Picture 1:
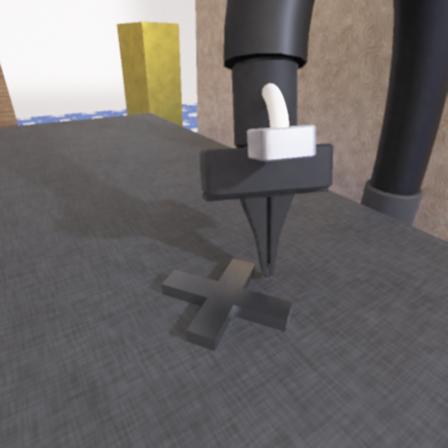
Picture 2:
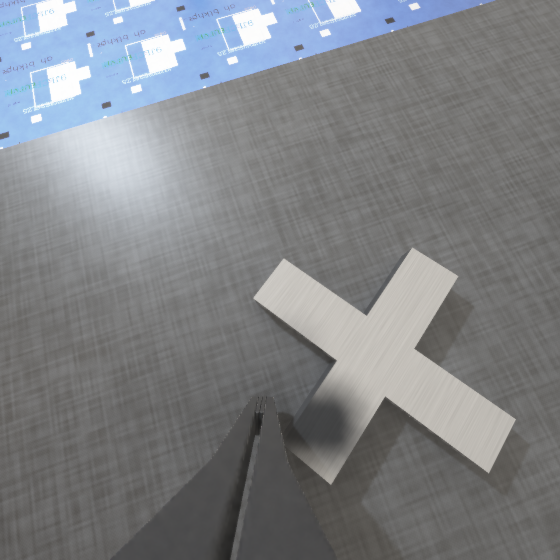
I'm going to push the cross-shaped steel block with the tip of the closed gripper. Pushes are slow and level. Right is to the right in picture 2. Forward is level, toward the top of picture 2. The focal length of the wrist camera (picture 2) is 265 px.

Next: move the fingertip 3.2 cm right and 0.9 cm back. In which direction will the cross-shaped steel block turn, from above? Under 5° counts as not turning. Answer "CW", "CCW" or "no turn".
CCW

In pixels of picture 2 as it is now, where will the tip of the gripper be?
(330, 428)

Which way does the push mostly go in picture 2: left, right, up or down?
right

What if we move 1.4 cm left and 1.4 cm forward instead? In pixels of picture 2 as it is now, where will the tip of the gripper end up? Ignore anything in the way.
(234, 374)

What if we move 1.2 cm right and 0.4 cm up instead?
(288, 408)
